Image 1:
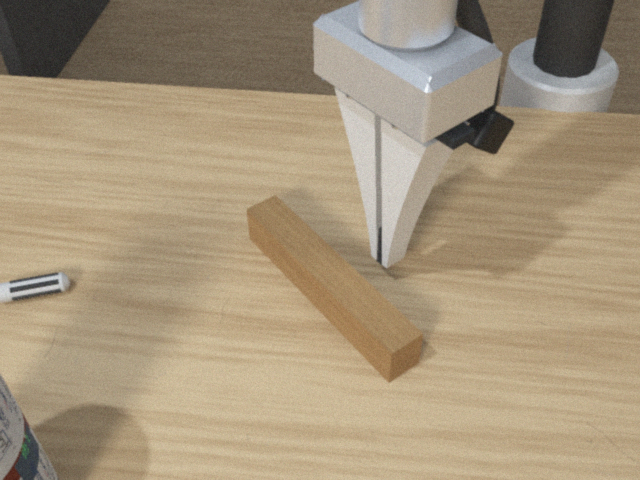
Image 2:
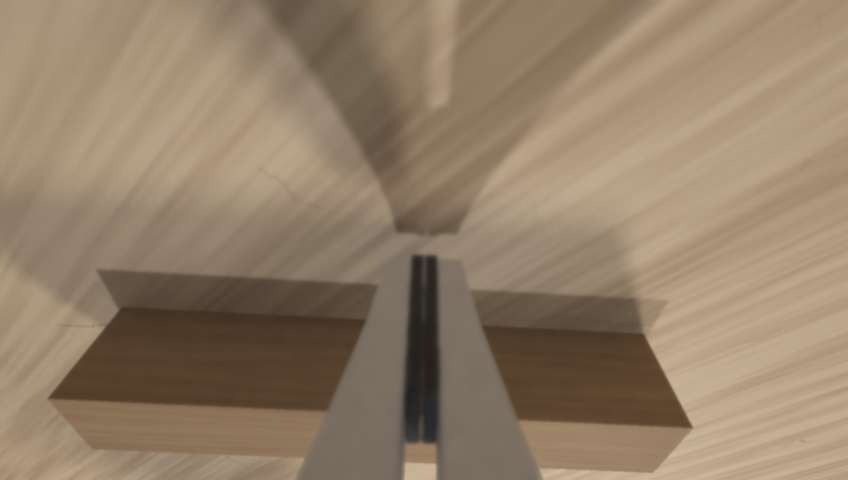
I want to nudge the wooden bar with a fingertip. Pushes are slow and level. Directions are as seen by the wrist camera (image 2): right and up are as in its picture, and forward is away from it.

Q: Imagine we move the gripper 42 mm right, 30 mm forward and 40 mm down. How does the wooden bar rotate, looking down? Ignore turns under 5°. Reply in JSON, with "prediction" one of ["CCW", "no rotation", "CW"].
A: {"prediction": "CW"}
